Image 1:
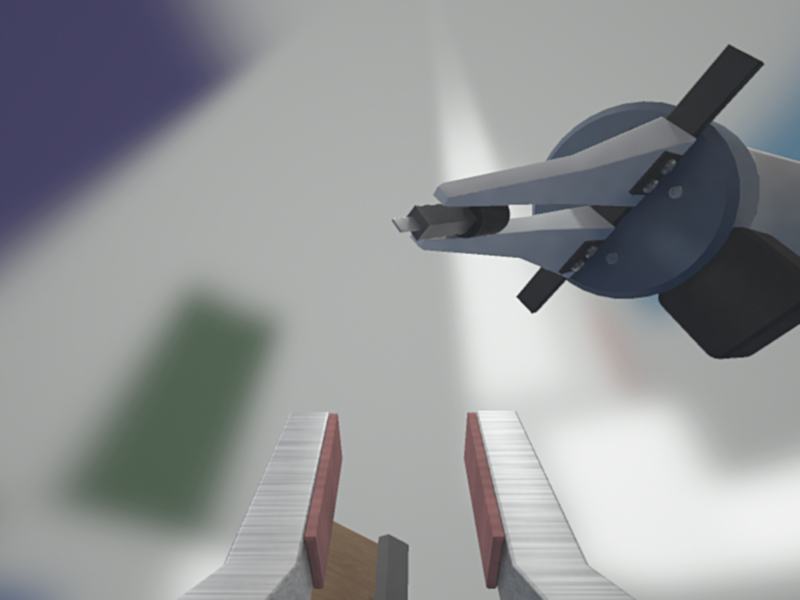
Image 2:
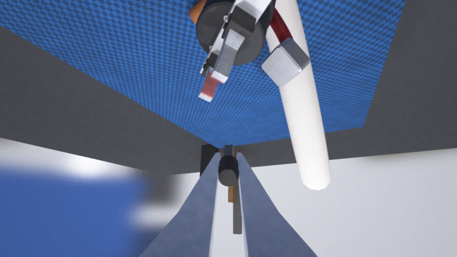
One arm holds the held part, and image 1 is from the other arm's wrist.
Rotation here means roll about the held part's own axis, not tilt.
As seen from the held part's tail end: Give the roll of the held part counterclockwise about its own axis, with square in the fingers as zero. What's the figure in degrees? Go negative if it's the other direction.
+9

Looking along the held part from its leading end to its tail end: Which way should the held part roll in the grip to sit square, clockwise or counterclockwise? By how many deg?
counterclockwise, 9 degrees

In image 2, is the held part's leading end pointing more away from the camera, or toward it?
away
